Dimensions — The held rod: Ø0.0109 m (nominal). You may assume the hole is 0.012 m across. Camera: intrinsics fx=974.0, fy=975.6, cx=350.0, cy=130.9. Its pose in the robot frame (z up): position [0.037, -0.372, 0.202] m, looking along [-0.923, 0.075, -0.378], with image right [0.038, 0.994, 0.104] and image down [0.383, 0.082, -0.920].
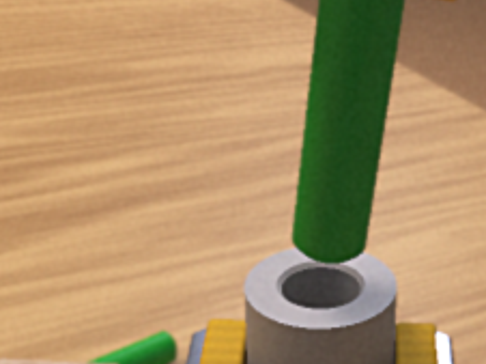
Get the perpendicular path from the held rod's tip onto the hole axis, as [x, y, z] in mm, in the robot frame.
[-3.3, -1.1, -0.1]
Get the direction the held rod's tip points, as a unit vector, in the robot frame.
[-0.11, -0.02, -0.99]
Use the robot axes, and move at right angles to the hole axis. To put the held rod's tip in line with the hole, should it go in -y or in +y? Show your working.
Move right ≈ -1.1 mm, along [0.01, 1.00, 0.10]
Move away from the camera ≈ 3.3 mm, along [-1.00, 0.01, 0.02]
y: -1.1 × 1.0 + 3.3 × 0.01 = -1.1 mm
So: -y
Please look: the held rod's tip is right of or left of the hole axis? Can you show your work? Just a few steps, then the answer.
Tip at (328, 245), hole at (320, 283)
Gap along the axis ≈ 8.5 mm
Pushed straight in, it lands at (328, 295)
Its miss has a component of 7.4 px right
Scale that way ≈ 6.69 px/mm
Offset = 7.4 / 6.69 = 1.1 mm
So: right
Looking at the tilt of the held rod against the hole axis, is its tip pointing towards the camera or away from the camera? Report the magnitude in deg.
away, 5°
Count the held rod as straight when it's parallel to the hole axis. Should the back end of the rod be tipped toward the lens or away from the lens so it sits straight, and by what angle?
Away from the lens, 5°
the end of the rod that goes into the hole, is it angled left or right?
left
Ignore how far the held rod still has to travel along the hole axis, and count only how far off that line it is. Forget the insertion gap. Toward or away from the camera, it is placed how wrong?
Too much toward the camera
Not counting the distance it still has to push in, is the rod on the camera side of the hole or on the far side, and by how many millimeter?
On the camera side, 3.3 mm.
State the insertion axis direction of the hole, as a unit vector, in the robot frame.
[-0.02, 0.10, -1.00]
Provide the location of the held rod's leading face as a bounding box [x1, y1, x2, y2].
[298, 228, 358, 263]
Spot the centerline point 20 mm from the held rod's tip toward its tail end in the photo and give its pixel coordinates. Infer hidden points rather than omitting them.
(344, 124)
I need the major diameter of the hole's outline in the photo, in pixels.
79 px
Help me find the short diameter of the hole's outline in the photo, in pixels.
43 px
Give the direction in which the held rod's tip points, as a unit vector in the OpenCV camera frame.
[-0.12, 0.87, 0.47]
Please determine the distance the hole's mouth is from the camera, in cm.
14.9 cm
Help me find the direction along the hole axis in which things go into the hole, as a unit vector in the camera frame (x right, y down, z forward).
[-0.01, 0.92, 0.40]
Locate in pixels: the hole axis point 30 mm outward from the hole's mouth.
(320, 98)
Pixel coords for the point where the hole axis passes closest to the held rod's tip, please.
(320, 234)
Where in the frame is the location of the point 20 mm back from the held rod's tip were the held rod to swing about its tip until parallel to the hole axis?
(328, 117)
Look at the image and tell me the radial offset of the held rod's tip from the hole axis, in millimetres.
3.5 mm
